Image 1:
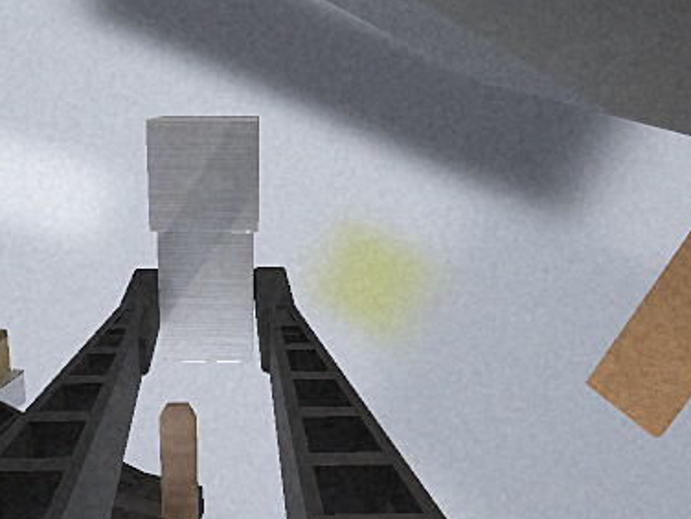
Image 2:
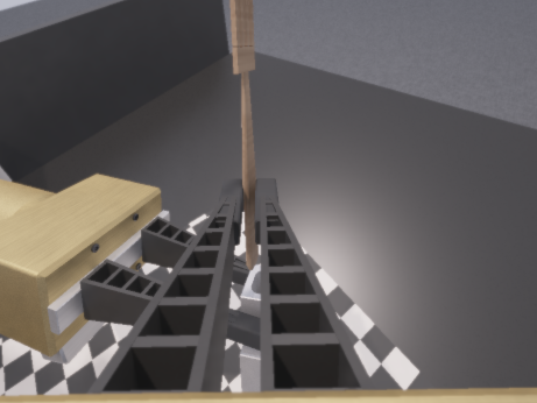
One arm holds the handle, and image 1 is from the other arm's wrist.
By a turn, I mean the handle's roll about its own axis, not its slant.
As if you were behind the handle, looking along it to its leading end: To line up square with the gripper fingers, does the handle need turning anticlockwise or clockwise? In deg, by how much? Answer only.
anticlockwise, 20 deg
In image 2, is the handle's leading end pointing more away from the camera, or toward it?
away
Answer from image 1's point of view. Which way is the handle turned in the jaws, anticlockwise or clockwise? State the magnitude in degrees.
anticlockwise, 20 deg
